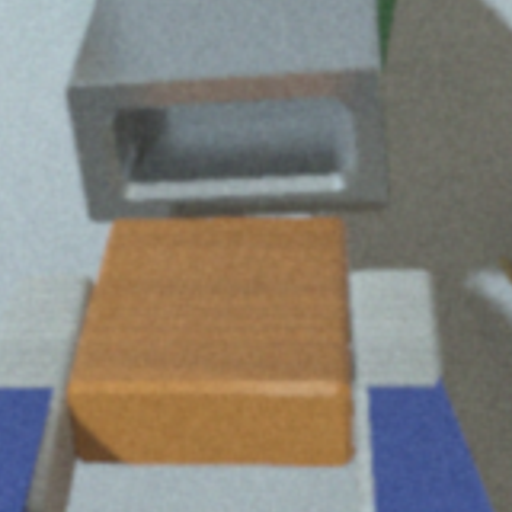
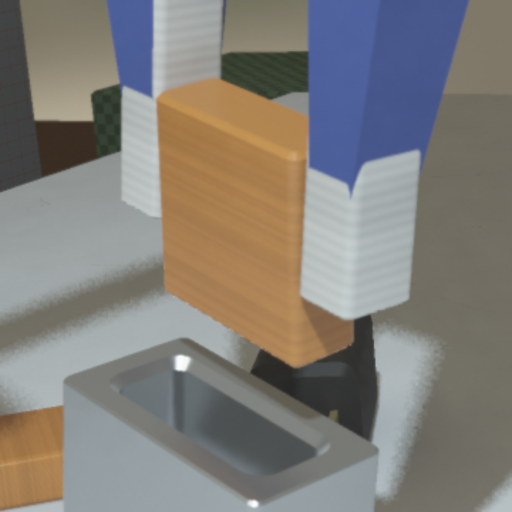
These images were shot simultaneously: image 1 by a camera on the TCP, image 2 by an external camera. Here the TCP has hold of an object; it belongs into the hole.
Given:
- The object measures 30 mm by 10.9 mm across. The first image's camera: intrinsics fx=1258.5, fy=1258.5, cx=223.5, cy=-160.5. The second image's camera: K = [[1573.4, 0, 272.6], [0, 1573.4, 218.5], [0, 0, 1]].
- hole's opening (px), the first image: x=228, y=149
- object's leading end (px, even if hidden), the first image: x=229, y=251
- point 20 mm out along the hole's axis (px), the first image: x=216, y=250
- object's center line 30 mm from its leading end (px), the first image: x=210, y=427
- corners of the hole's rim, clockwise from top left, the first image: x=108, y=117, x=341, y=105, x=348, y=181, x=121, y=191
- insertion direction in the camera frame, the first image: [0.07, -0.38, 0.92]
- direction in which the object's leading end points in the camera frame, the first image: [0.07, -0.30, 0.95]
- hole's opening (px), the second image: x=216, y=411
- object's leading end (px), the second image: x=256, y=318
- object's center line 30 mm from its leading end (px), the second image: x=252, y=115
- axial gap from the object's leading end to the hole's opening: 12 mm
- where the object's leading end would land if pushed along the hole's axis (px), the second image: x=251, y=396
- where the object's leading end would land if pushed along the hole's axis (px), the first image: x=236, y=190
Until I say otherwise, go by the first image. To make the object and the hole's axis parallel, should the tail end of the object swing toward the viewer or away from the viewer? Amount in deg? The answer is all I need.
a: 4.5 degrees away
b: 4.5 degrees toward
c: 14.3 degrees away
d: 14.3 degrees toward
a
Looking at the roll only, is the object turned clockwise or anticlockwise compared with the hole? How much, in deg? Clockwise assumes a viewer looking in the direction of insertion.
clockwise, 2.8 degrees
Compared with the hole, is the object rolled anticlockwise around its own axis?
no
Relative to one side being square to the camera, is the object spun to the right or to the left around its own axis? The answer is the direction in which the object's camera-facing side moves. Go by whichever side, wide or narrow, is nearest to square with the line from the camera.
left
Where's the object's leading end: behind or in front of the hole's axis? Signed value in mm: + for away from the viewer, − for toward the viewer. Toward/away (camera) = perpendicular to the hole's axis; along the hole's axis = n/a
+7
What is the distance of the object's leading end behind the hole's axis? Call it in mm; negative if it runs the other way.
+7
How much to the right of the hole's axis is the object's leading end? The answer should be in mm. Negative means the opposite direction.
+2
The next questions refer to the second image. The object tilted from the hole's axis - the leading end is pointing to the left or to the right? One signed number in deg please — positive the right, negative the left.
+3.7
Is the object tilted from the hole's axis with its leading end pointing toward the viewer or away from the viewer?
away
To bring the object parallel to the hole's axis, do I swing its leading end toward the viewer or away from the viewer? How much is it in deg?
toward, 2.6 degrees
